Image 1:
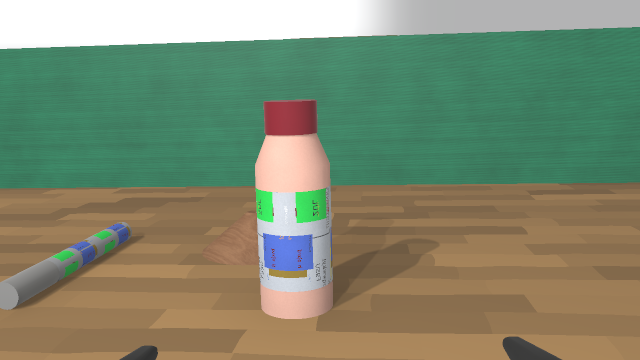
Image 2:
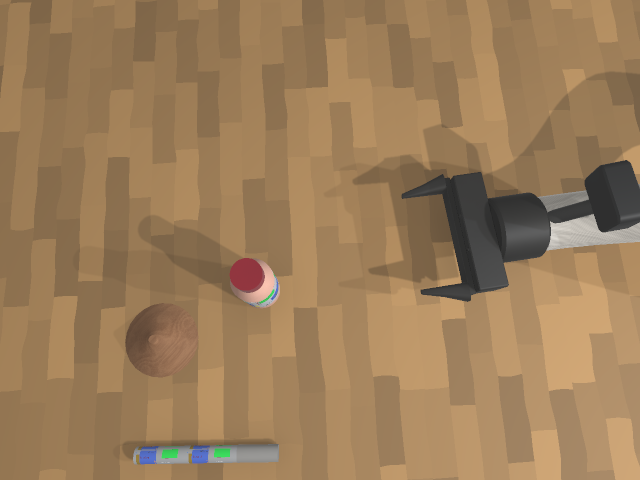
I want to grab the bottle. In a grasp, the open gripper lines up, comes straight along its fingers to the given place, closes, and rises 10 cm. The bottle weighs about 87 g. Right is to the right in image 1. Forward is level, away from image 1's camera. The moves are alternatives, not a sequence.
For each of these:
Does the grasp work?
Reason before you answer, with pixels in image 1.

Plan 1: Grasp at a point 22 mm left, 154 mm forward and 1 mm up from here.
Open fingertips: (195, 218) and (371, 213)
Their height above the table: 52 mm
Way in: clear.
The fingers overlap it by 16 mm from their tips.
Width at the pads: 38 mm
Once gripped, the pads press on it about 15° from head-on.
Weight: about 87 g
Center of mass: (294, 216)
The pads can hold that.
Answer: Yes.

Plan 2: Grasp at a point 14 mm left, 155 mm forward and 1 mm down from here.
Open fingertips: (211, 221) and (386, 216)
Their height above the table: 50 mm
Way in: clear.
The fingers overlap it by 17 mm from their tips.
Width at the pads: 38 mm
Once gripped, the pads press on it about 10° from head-on.
Weight: about 87 g
Center of mass: (294, 216)
The pads can hold that.
Answer: Yes.

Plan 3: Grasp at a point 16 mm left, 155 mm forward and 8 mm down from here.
Open fingertips: (207, 233) and (382, 228)
Their height above the table: 43 mm
Way in: clear.
The fingers overlap it by 16 mm from their tips.
Width at the pads: 38 mm
Once gripped, the pads press on it about 10° from head-on.
Weight: about 87 g
Center of mass: (294, 216)
The pads can hold that.
Answer: Yes.
